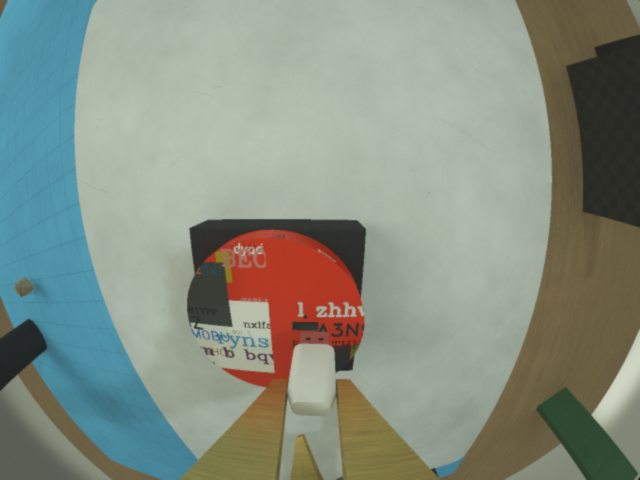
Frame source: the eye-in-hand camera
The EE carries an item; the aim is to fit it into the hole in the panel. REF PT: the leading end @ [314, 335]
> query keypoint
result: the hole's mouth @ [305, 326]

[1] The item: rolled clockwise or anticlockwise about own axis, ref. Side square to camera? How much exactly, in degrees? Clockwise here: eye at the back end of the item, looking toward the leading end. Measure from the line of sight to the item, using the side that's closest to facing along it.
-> anticlockwise, 2°
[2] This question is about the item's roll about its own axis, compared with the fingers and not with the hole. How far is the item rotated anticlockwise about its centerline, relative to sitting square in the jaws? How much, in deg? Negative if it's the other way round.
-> 0
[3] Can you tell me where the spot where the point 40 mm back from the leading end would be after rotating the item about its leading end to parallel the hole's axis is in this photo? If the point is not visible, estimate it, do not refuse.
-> [315, 407]
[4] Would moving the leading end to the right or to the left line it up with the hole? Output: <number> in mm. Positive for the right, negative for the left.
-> -4
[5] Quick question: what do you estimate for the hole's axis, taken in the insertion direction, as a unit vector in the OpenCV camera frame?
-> [0.00, -0.25, 0.97]
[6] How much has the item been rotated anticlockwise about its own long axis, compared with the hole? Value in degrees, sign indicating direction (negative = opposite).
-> 0
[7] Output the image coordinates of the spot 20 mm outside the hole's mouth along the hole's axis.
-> [303, 353]
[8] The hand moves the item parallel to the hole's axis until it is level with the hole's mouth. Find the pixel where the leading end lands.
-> [314, 326]
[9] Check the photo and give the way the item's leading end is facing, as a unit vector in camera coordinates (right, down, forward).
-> [0.03, -0.24, 0.97]
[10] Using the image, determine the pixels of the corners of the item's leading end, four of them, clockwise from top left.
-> [301, 331], [328, 331], [328, 339], [301, 339]
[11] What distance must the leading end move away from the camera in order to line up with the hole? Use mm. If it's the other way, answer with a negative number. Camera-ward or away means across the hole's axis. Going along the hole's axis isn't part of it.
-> 0
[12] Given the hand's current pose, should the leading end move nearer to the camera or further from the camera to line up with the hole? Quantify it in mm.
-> 0 mm
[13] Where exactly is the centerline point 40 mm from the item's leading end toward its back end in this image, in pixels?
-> [310, 407]
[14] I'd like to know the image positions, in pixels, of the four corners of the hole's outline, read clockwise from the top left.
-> [291, 321], [318, 322], [318, 330], [292, 330]
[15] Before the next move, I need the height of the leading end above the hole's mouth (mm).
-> 8 mm
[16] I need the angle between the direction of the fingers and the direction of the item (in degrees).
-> 2°
